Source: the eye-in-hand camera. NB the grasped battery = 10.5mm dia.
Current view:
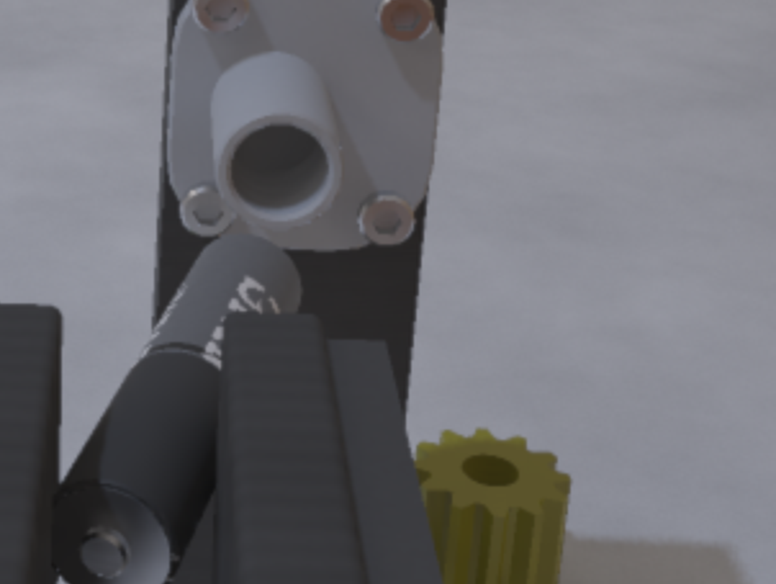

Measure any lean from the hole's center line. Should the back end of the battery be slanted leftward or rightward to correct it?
It should be slanted rightward.

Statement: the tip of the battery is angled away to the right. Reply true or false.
true

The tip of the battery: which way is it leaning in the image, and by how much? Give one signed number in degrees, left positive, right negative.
-16°

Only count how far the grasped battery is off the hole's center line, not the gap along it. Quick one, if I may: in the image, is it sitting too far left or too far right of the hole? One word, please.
left

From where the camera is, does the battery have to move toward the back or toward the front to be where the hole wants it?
back

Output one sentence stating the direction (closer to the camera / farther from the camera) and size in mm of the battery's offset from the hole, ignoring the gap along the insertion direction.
The battery is 2.7 mm closer to the camera.

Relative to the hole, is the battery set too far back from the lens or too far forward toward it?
Too far forward toward the lens, 2.7 mm.

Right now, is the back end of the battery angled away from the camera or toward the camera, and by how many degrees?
Toward the camera, 3 degrees
